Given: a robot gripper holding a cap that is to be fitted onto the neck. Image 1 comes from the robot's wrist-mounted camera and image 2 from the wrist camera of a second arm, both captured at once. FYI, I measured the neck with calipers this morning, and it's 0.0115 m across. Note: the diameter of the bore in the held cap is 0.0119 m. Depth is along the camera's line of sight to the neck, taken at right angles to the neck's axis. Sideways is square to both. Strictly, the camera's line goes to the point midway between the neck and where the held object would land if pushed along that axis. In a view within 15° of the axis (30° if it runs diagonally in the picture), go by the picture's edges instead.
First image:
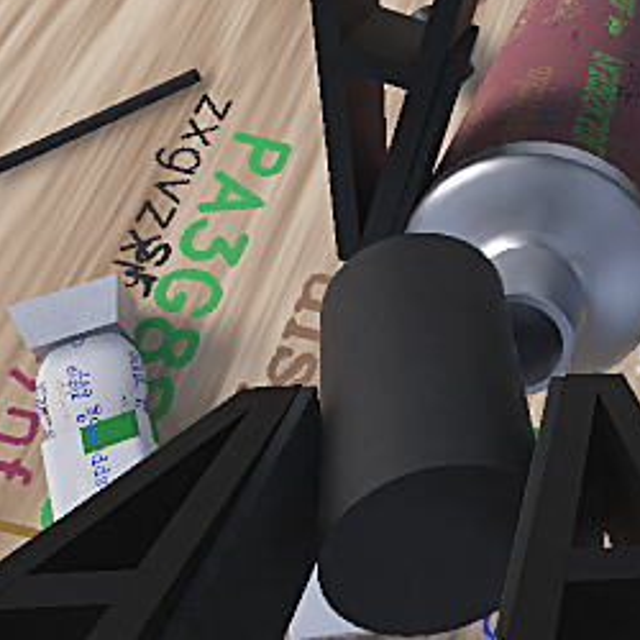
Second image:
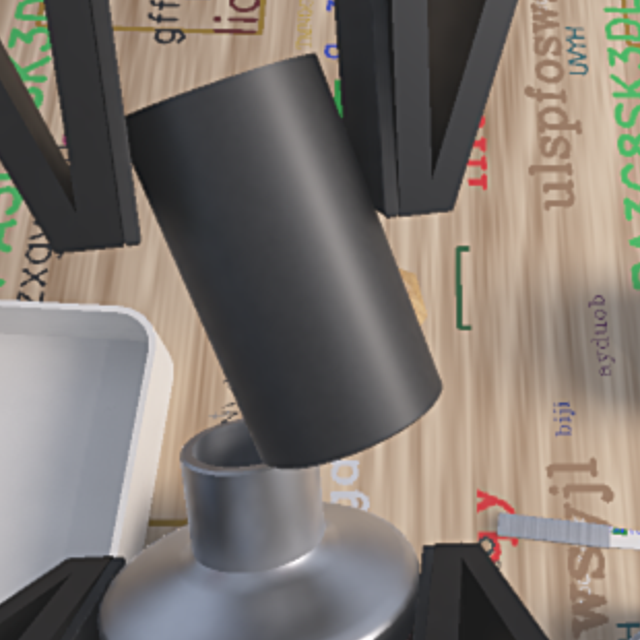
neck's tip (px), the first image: (513, 345)
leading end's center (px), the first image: (414, 305)
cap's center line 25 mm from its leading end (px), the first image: (435, 514)
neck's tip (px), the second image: (249, 442)
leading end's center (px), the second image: (354, 421)
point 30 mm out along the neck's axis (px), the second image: (210, 87)
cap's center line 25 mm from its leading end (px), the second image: (235, 131)
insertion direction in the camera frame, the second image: [0.03, 0.96, 0.27]
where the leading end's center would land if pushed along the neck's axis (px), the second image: (356, 454)
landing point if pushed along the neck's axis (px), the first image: (422, 288)

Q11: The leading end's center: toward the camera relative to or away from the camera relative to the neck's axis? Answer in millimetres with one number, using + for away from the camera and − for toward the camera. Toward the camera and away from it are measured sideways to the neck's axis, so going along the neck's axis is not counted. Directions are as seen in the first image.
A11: -2.9

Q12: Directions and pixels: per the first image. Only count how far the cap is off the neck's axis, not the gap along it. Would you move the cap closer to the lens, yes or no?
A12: No

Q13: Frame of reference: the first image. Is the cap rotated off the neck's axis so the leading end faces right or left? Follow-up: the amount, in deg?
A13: left, 17.4°

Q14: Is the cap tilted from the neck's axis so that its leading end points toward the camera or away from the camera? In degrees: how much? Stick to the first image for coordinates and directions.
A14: toward, 1.9°

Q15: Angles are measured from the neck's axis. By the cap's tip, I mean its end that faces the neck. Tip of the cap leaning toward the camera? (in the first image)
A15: Yes
